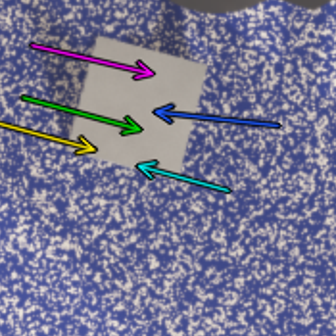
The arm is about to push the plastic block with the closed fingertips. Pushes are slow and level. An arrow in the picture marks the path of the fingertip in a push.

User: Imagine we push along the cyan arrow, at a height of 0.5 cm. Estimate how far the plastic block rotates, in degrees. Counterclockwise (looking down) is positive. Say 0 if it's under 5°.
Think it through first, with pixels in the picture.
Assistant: The push goes from (228, 190) to (138, 166).
In the picture, it goes mostly left.
The center of mass is at (133, 109).
The push's line passes below the center of mass.
Pushing left, below the center of mass, turns it clockwise.
Answer: -41
